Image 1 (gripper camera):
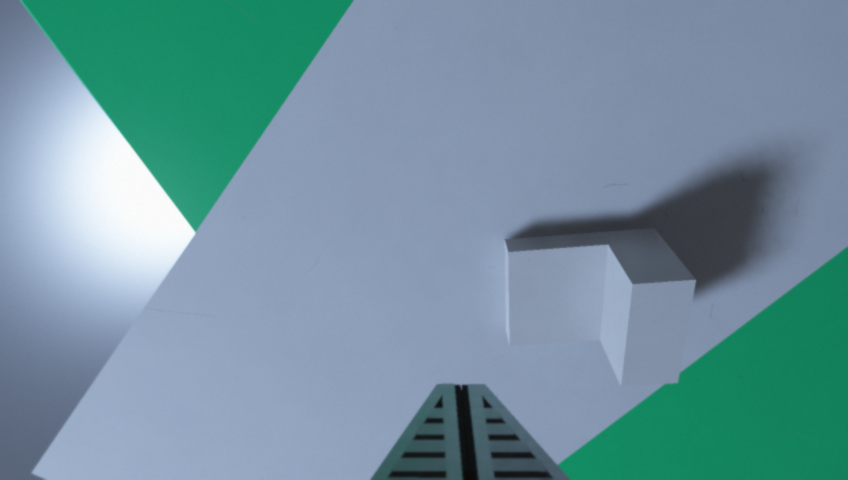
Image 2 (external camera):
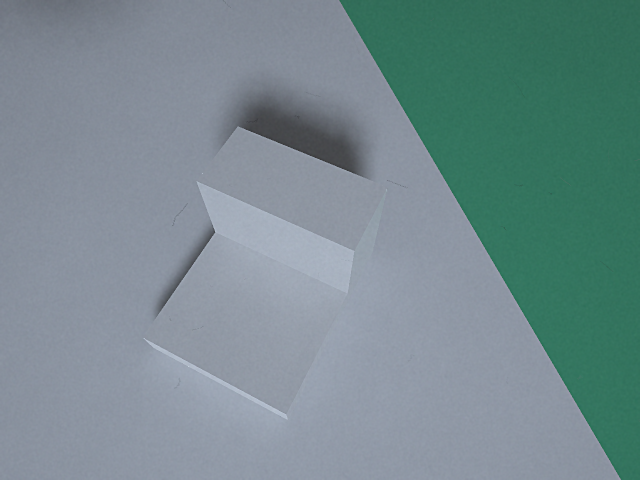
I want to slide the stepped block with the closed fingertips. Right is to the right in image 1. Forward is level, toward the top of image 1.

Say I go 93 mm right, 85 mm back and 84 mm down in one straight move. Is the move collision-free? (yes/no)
yes
